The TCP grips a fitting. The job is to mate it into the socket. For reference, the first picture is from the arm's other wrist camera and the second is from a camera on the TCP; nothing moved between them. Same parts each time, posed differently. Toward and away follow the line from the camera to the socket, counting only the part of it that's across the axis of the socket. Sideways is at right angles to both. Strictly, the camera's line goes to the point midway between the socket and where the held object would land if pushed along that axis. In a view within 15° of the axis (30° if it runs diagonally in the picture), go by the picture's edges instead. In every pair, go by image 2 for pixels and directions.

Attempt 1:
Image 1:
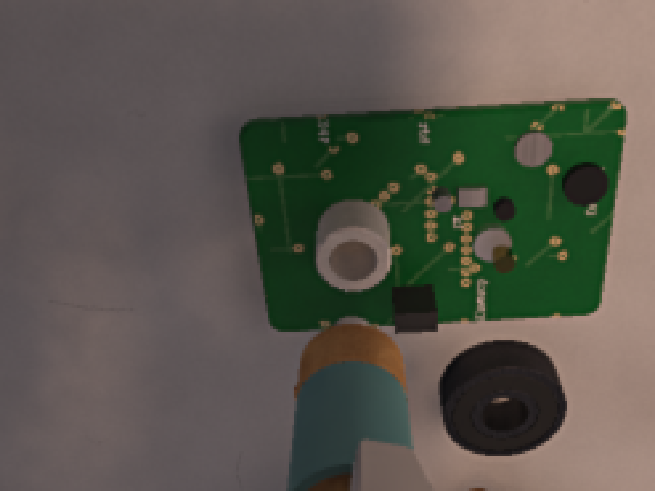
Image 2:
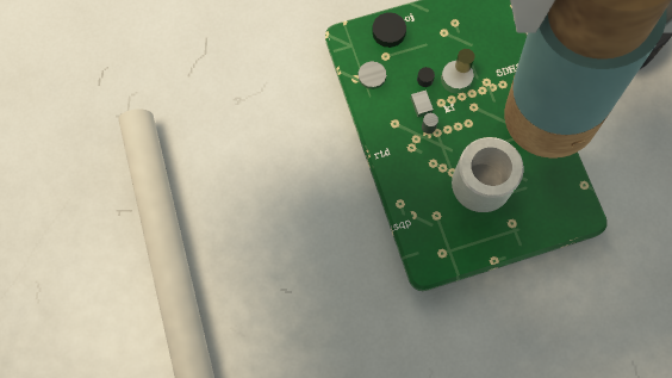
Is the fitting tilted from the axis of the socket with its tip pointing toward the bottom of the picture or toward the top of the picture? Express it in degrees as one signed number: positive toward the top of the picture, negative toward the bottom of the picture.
1
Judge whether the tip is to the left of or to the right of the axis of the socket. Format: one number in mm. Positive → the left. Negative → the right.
-6.7
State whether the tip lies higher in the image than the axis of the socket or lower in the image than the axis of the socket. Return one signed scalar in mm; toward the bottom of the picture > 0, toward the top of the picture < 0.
-1.4
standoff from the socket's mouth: 11.4 mm

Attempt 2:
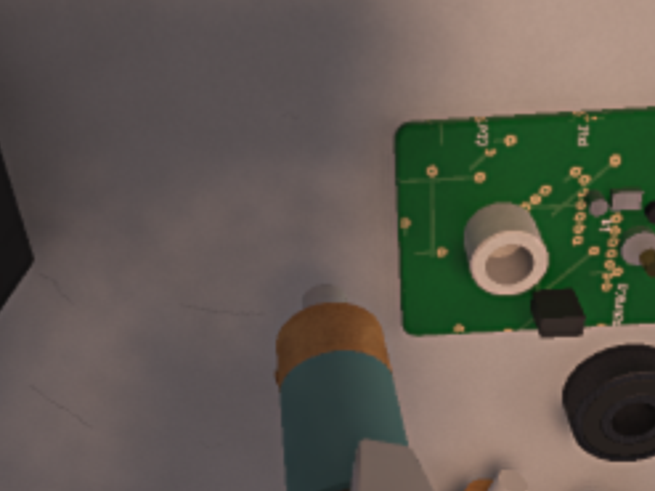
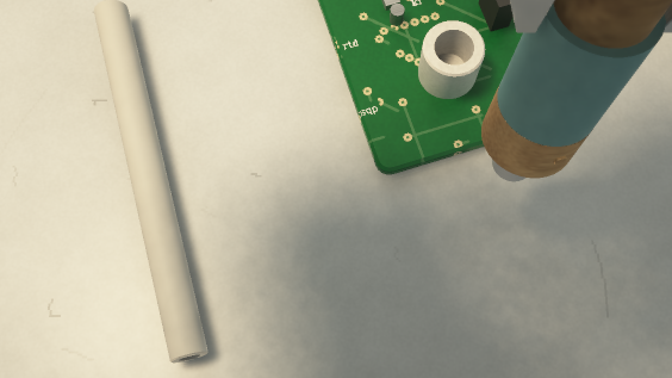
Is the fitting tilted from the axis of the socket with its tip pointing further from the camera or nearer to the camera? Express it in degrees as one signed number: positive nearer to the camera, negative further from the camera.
10
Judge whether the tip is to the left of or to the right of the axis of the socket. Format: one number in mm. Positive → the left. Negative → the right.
-18.8
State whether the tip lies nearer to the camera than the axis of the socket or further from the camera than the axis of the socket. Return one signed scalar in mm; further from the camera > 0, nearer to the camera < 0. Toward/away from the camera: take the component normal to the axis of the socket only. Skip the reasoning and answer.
-24.5
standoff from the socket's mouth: 9.8 mm

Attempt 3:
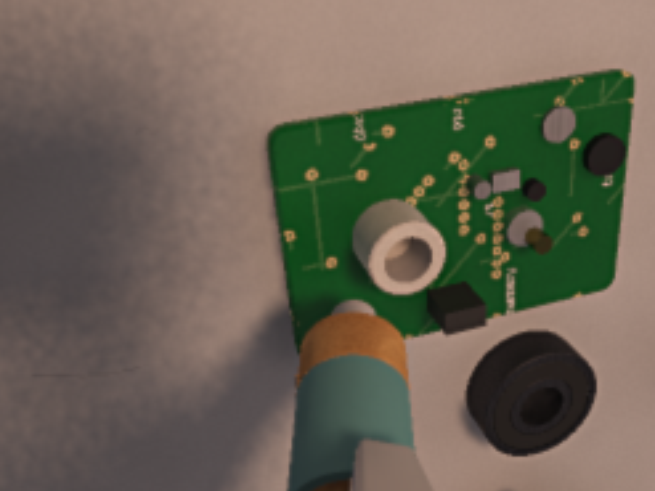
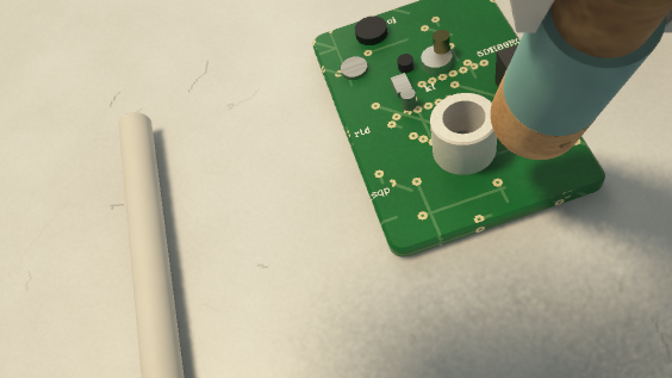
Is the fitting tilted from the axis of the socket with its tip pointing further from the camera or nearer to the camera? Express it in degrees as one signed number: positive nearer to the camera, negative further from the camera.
-14
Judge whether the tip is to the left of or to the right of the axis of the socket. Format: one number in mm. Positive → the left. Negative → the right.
-11.0
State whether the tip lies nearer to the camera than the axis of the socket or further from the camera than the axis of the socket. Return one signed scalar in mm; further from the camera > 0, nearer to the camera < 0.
-6.1
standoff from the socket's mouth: 1.2 mm

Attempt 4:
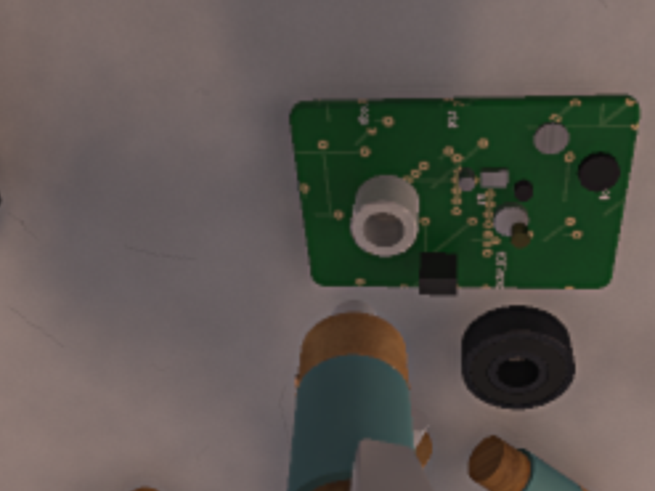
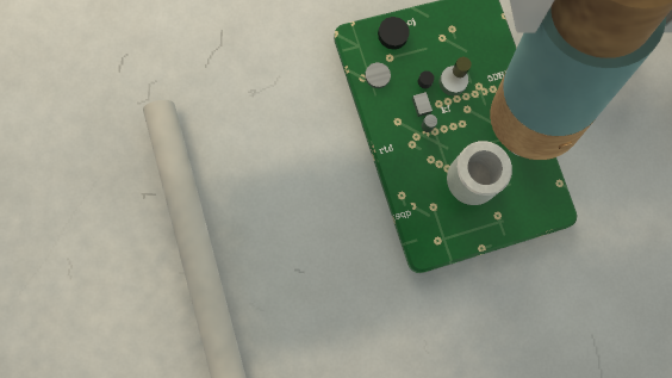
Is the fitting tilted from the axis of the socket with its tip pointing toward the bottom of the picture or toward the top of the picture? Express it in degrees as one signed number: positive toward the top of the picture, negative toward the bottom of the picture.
-5
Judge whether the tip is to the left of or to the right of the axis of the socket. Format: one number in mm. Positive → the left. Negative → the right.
2.1
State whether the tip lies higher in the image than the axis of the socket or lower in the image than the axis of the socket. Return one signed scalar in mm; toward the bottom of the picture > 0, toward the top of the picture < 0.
3.3
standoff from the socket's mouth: 28.8 mm

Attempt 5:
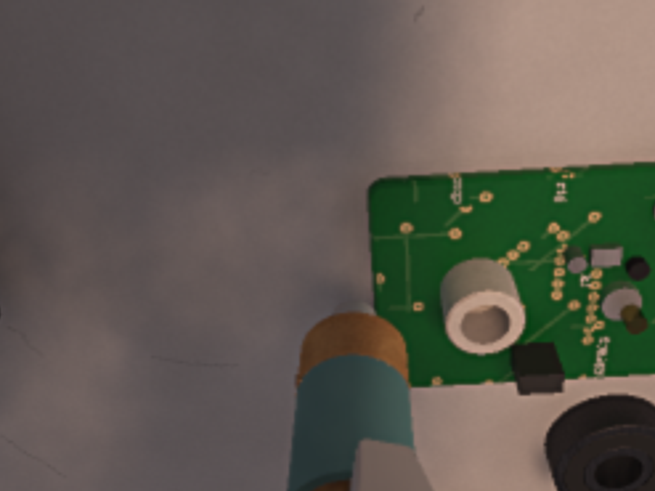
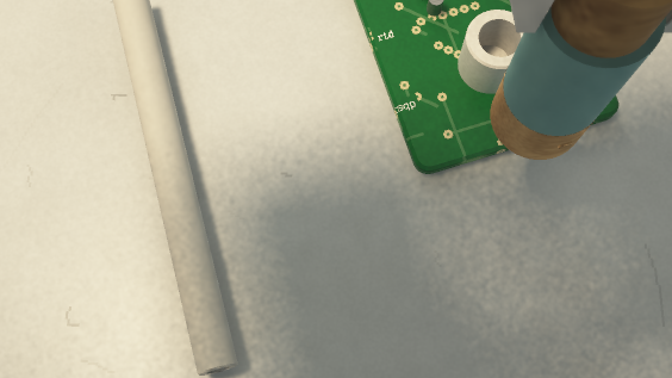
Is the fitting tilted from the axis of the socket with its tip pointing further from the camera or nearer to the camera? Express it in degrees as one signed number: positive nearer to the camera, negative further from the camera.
0
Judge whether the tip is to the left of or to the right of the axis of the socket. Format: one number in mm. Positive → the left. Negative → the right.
-12.2
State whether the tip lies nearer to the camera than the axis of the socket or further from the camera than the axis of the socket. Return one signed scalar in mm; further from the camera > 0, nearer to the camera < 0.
-18.0
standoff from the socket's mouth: 1.2 mm
